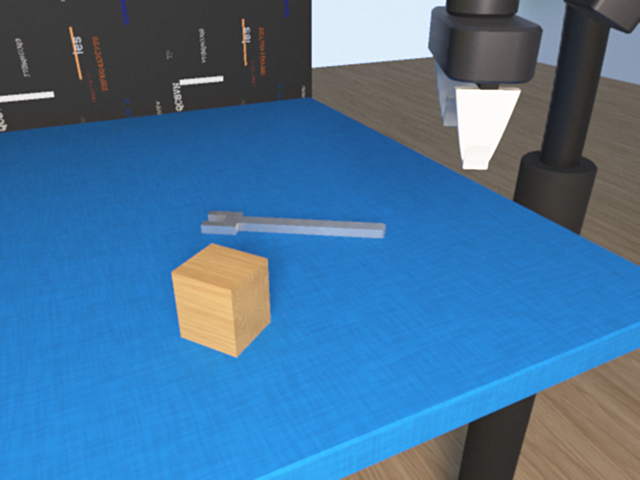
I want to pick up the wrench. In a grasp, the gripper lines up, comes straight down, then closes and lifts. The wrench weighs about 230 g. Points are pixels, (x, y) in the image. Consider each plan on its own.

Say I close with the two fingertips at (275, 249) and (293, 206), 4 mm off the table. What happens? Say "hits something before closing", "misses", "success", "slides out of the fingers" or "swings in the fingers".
success

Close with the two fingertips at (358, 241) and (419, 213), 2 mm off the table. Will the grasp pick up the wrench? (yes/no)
no

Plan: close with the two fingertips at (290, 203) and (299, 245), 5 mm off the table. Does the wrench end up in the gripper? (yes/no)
yes

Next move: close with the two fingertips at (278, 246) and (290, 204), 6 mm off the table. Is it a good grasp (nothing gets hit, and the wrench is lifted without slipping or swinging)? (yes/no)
yes

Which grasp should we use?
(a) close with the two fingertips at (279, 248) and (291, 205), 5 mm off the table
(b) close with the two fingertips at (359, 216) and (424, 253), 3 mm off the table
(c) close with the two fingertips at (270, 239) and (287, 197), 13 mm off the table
(a)
